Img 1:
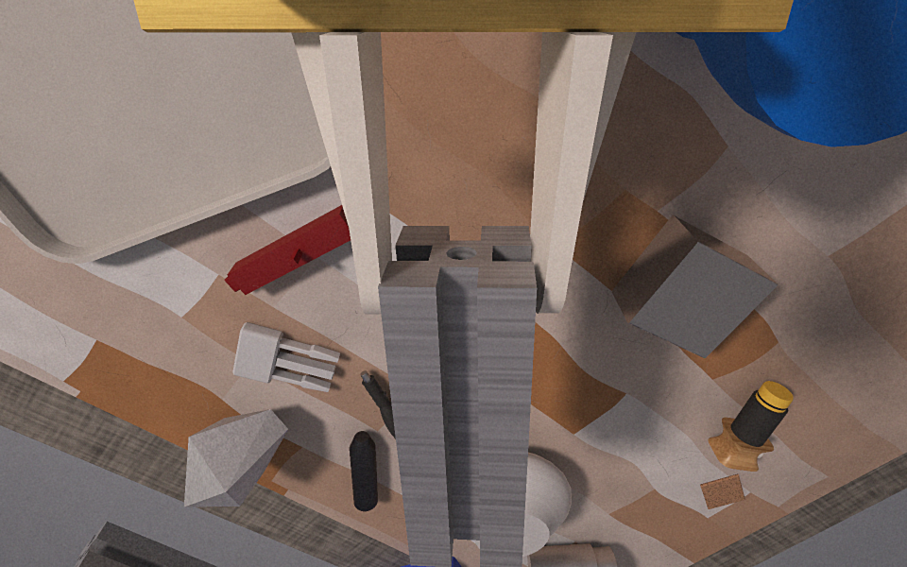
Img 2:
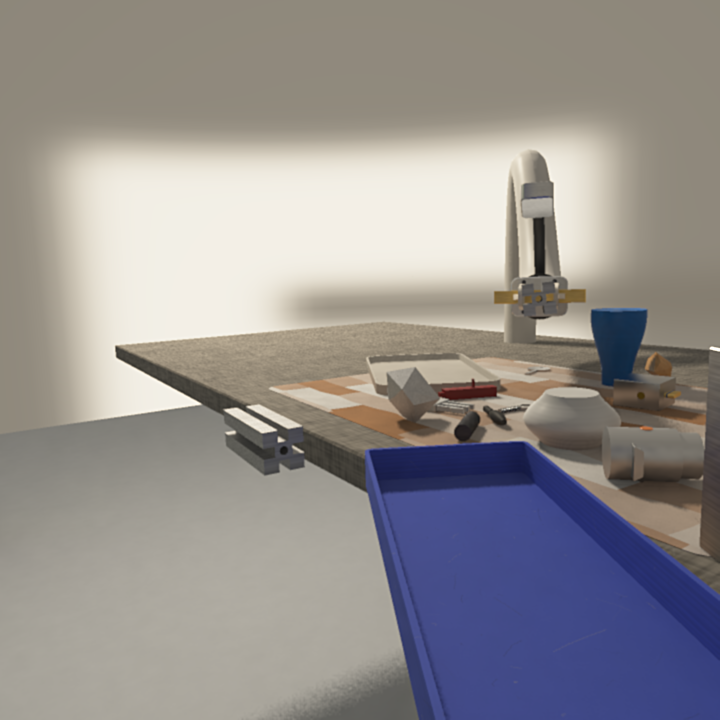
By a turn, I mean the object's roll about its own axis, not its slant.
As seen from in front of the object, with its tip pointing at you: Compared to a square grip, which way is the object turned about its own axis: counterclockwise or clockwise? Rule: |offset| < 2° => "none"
counterclockwise
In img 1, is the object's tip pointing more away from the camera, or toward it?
away
